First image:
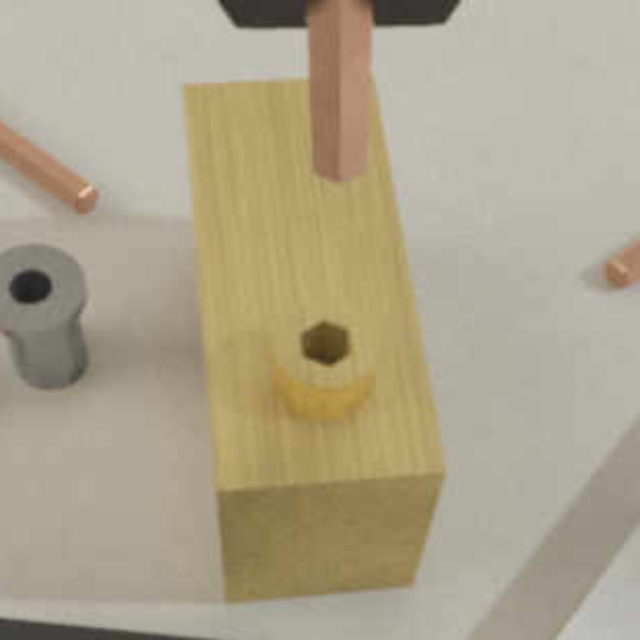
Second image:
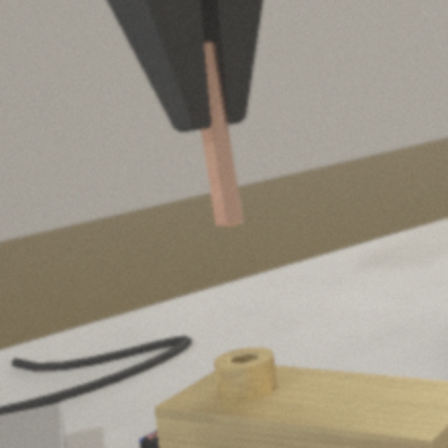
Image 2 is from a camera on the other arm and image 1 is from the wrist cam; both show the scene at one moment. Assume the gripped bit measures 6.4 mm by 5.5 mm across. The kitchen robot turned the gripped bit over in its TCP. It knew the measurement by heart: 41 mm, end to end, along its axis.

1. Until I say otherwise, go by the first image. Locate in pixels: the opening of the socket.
x=326, y=341

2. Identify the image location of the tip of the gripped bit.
x=339, y=161

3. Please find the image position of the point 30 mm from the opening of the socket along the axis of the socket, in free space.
x=339, y=175

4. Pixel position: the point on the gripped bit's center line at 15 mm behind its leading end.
x=339, y=57

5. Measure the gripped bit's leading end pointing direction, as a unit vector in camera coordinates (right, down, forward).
[0.00, 0.35, 0.93]

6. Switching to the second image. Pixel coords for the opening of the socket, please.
x=243, y=357

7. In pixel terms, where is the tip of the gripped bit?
x=230, y=224

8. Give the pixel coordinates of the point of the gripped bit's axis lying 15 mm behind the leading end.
x=219, y=158

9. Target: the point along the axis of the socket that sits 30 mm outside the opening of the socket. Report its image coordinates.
x=227, y=229

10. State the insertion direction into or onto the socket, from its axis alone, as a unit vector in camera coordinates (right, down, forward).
[0.10, 0.99, 0.13]

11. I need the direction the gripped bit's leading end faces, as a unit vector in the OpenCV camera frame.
[0.16, 0.99, 0.03]

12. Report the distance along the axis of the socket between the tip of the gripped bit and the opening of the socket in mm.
31 mm

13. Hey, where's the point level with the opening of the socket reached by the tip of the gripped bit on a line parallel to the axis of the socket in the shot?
x=246, y=357

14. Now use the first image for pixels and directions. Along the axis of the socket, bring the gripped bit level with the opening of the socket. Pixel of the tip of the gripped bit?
x=325, y=336

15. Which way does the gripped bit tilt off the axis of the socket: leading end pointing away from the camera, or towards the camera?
away

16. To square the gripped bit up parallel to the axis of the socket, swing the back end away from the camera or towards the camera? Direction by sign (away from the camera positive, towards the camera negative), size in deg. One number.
6

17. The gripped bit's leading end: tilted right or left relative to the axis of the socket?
right

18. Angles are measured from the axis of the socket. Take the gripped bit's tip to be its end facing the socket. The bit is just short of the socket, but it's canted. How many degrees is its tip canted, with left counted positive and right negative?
-3°

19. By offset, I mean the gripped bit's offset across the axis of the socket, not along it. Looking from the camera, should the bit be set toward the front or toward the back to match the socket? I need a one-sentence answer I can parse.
It should be set toward the front.

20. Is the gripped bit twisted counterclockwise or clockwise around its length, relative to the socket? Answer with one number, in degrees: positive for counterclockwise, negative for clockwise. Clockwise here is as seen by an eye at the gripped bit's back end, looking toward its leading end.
-5

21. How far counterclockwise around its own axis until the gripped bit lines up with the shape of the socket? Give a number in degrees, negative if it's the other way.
5
